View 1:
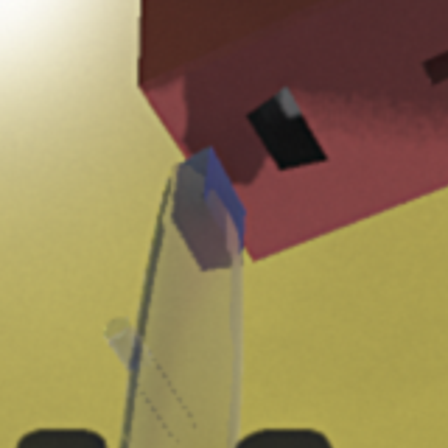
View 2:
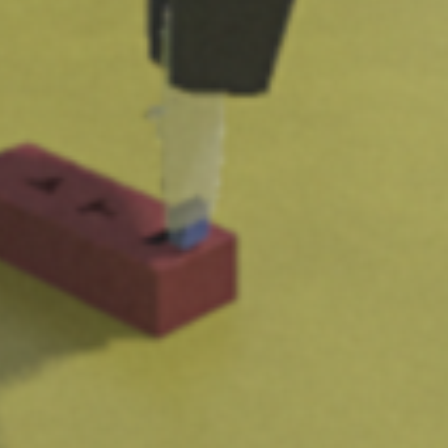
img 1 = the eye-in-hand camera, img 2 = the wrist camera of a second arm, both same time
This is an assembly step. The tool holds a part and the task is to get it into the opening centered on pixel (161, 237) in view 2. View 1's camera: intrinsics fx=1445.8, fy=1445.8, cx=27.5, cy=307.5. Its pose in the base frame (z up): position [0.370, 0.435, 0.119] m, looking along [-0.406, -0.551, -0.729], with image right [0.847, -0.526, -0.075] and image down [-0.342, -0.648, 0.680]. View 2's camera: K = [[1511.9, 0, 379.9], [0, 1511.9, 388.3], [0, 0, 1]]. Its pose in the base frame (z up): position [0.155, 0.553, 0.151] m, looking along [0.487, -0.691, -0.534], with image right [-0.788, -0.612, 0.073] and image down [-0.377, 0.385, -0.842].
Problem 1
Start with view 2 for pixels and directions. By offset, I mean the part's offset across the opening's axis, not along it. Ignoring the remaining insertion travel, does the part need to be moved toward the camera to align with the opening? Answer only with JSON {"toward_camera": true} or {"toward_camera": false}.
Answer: {"toward_camera": false}

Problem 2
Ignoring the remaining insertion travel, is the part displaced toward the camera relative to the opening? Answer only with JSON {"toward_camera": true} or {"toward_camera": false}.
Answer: {"toward_camera": true}

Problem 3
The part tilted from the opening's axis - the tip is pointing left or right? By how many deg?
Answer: 0°

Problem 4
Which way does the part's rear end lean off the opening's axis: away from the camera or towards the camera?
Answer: towards

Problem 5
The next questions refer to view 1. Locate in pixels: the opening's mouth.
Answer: [285, 134]

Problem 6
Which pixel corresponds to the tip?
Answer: [210, 182]

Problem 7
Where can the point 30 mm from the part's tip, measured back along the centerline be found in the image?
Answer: [183, 430]

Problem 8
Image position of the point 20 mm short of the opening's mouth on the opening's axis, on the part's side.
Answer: [299, 288]

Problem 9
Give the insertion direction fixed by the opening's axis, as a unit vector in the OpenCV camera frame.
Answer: [0.07, -0.68, 0.73]

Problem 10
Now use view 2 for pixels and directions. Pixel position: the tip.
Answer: [190, 240]

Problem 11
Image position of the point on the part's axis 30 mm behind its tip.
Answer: [192, 98]

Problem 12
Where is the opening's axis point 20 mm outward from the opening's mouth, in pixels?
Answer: [161, 141]

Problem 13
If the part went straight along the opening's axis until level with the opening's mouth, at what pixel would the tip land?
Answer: [190, 249]

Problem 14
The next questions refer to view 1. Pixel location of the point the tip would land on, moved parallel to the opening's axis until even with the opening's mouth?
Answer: [210, 168]
